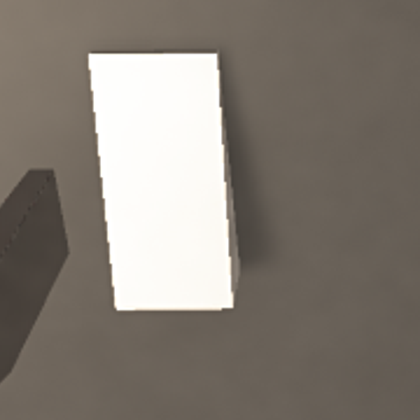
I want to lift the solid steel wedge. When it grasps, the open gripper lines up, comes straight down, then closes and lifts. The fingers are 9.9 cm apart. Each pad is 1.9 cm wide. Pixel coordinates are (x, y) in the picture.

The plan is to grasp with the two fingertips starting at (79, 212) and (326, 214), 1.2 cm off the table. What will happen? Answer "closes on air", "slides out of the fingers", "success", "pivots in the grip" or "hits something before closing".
success
